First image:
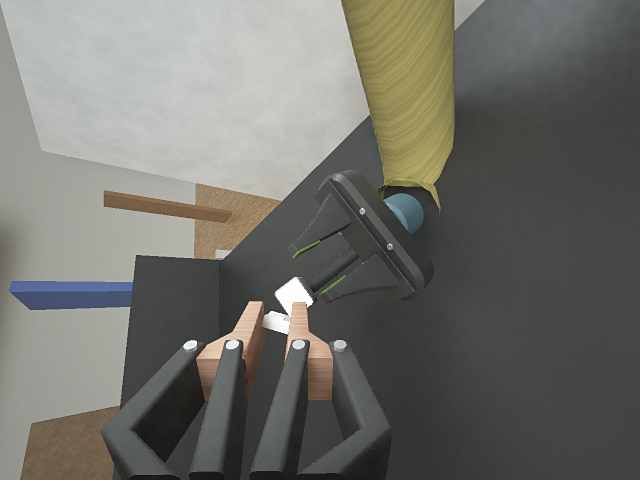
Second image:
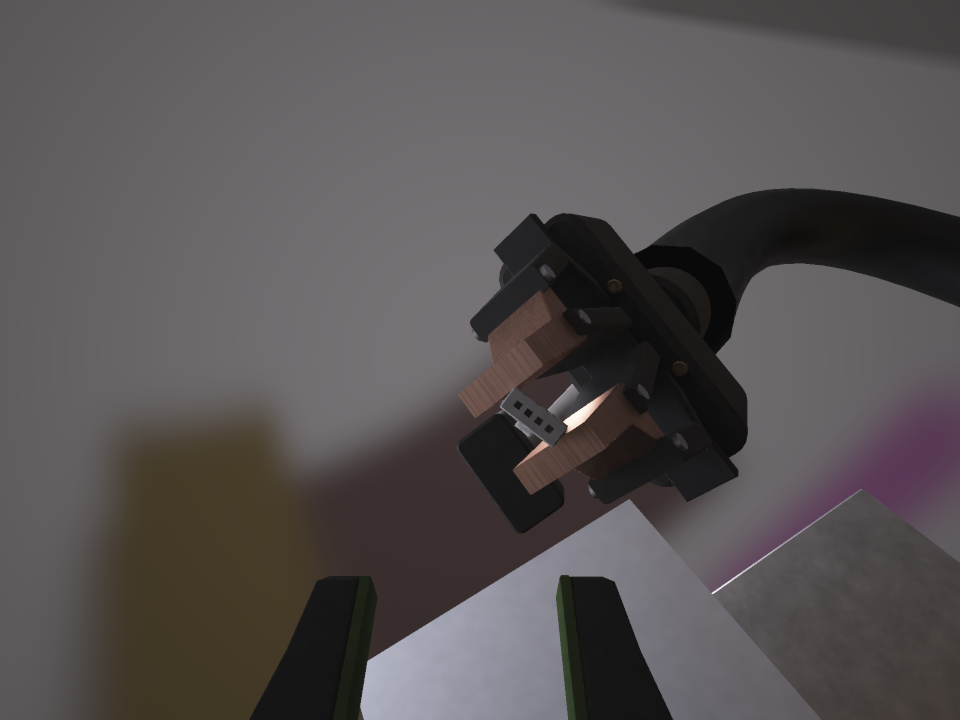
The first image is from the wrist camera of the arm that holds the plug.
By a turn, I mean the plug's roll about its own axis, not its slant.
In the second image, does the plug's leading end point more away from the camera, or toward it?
toward

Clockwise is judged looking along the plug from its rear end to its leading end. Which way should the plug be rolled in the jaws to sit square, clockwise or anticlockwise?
anticlockwise
